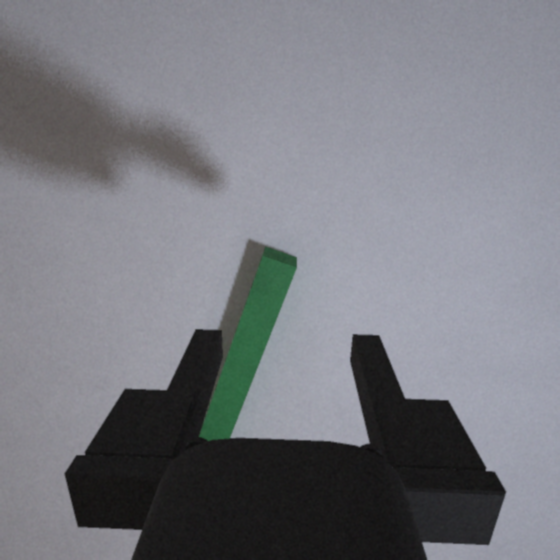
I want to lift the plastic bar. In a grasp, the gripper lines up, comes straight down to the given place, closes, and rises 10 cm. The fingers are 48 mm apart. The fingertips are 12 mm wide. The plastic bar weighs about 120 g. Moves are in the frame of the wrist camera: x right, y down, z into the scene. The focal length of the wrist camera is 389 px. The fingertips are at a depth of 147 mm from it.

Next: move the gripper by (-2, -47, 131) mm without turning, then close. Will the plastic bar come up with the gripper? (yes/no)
no

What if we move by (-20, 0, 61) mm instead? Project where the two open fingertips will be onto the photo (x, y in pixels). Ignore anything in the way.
(202, 323) and (292, 326)

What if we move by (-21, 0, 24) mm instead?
(184, 332) and (292, 336)

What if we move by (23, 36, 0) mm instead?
(285, 437) and (412, 442)

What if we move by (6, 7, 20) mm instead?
(244, 350) and (356, 354)
